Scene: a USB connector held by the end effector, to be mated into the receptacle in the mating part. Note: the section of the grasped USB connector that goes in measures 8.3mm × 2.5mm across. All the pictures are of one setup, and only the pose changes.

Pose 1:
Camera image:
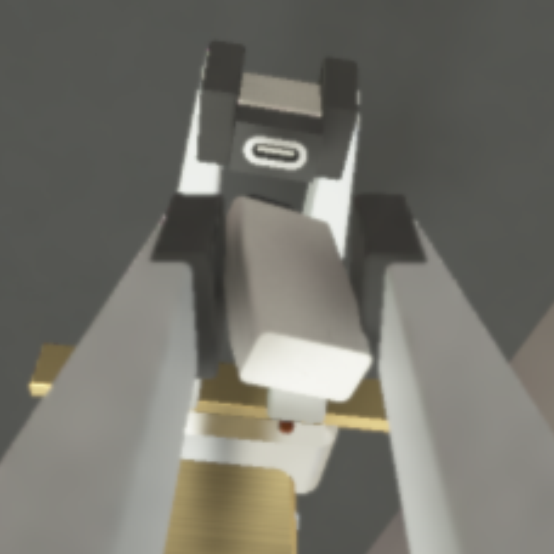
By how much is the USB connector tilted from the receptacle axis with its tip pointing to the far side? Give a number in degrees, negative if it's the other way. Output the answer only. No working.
0

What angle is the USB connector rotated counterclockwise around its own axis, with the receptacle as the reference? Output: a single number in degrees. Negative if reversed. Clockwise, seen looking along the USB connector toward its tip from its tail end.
-14

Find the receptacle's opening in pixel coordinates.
(275, 153)

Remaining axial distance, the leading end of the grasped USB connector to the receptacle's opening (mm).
20.4 mm

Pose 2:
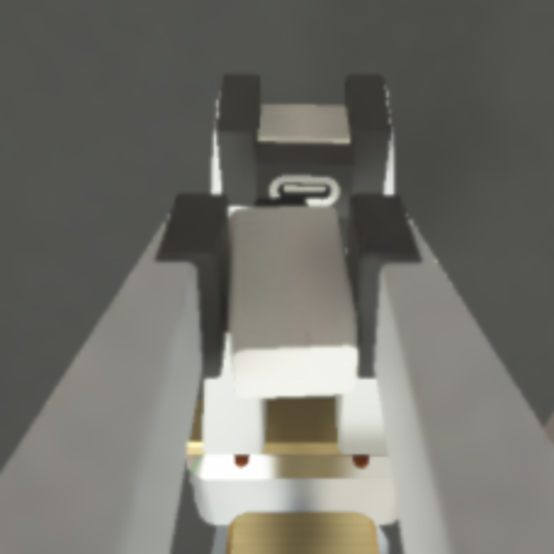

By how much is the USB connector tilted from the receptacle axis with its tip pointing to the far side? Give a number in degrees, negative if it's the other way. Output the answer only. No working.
-2

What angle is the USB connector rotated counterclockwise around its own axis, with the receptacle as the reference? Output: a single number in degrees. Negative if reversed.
1

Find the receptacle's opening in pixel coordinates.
(304, 191)

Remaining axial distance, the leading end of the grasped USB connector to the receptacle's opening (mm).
6.0 mm

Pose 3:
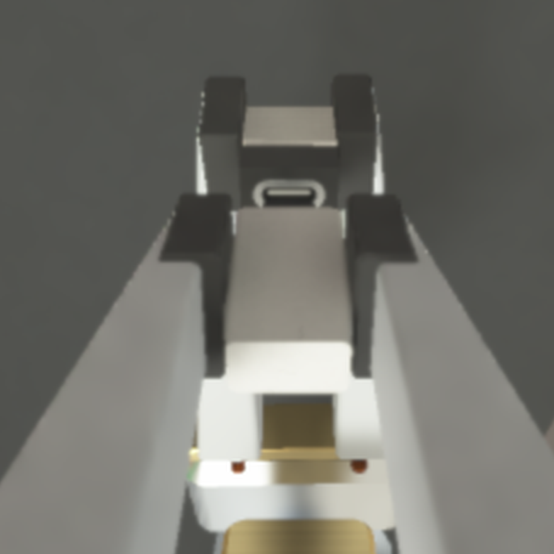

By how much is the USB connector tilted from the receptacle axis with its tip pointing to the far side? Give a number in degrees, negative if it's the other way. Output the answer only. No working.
0

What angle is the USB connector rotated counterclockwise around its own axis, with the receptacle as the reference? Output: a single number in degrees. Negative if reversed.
0

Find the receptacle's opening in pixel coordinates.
(289, 195)

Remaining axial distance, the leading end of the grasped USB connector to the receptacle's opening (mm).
3.3 mm

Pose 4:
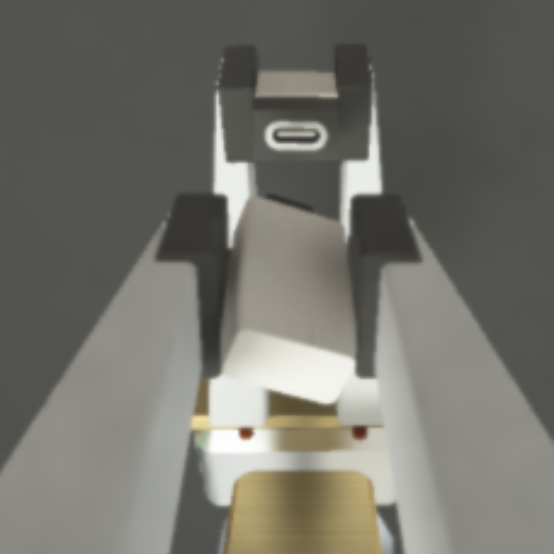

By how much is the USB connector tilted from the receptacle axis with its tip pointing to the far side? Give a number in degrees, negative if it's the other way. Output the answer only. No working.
-4

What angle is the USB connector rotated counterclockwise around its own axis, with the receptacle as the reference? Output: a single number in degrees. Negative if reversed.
-20

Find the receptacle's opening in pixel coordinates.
(296, 135)

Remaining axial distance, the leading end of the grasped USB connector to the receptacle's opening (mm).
25.0 mm

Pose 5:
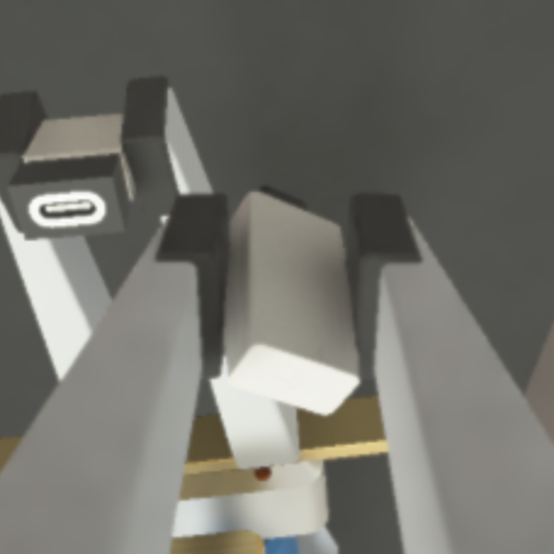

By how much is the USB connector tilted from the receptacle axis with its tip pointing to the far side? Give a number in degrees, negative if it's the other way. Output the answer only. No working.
-6

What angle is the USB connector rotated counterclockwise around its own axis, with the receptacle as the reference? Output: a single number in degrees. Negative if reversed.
-33

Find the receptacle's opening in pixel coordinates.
(67, 209)

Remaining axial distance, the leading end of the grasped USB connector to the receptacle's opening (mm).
0.4 mm

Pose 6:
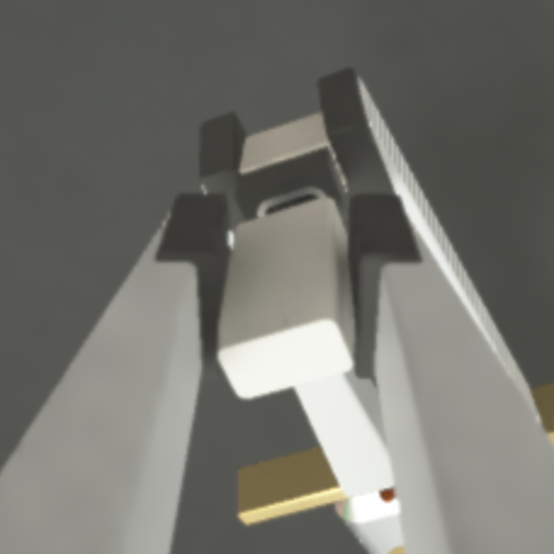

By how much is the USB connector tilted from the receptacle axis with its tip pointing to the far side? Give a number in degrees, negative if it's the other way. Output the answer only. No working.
0

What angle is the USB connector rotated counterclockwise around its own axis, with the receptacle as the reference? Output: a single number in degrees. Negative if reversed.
0

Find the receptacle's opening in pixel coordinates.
(292, 208)

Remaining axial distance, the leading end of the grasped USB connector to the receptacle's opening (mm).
0.5 mm

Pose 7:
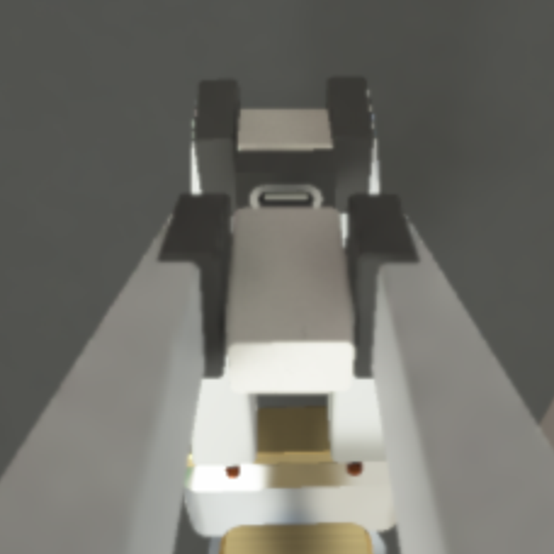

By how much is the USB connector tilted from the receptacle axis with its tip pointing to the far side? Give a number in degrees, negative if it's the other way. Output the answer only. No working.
0

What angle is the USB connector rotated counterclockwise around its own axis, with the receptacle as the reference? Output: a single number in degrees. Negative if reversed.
0

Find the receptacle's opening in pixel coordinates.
(285, 199)

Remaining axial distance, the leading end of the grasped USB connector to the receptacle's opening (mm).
1.8 mm
